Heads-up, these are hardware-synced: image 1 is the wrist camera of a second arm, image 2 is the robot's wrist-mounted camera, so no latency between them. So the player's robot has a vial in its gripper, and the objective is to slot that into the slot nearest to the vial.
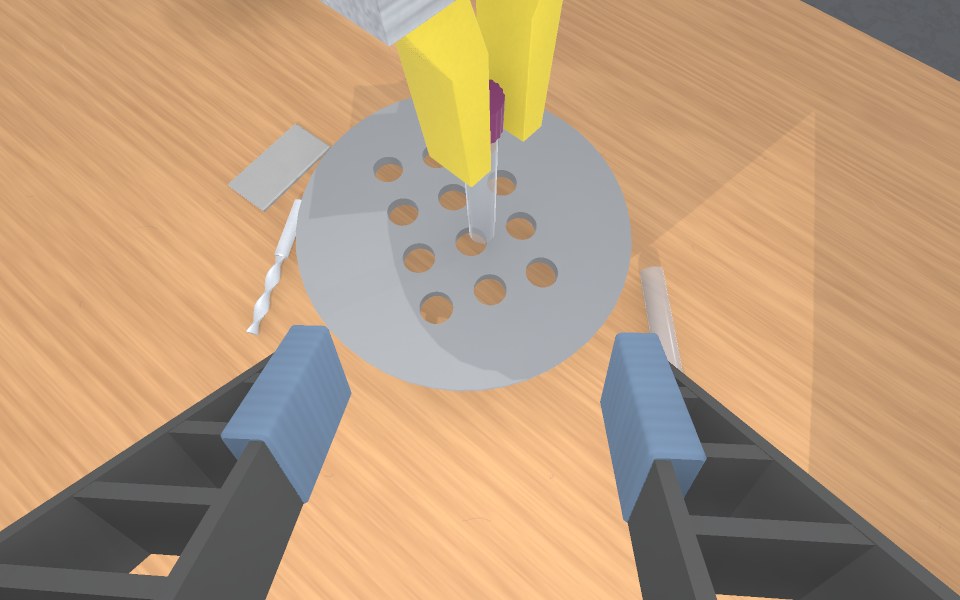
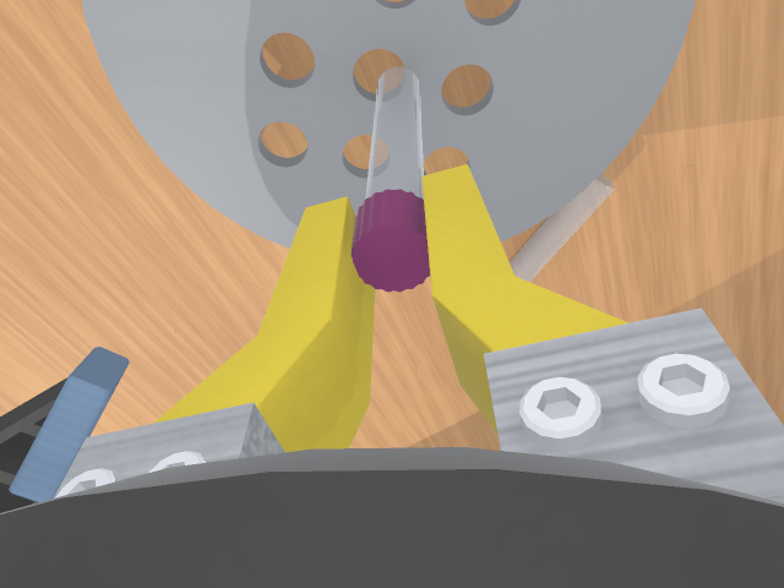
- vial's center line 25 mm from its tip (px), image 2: (397, 137)
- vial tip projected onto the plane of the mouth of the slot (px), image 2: (398, 79)
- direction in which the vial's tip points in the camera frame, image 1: [0.02, 0.32, 0.95]
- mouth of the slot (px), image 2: (379, 76)
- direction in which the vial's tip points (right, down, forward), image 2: [0.02, -0.65, 0.76]
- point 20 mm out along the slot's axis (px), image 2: (380, 115)
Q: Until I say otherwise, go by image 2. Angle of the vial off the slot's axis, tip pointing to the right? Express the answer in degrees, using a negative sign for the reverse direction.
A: 3
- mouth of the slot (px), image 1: (471, 241)
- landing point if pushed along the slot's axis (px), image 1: (481, 238)
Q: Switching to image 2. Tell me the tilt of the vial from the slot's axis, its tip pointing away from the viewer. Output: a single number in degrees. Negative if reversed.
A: 2
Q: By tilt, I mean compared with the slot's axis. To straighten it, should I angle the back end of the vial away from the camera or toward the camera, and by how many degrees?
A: Away from the camera, 2 degrees
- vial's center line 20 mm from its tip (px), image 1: (481, 203)
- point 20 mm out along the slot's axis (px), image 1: (471, 213)
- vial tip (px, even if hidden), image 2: (398, 86)
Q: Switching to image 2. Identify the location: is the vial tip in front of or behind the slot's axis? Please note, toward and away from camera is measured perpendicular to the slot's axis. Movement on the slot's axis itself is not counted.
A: behind
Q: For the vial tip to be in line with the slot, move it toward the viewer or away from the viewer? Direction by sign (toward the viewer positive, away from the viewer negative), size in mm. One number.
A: 1.0
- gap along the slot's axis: 4.0 mm
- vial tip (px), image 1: (482, 233)
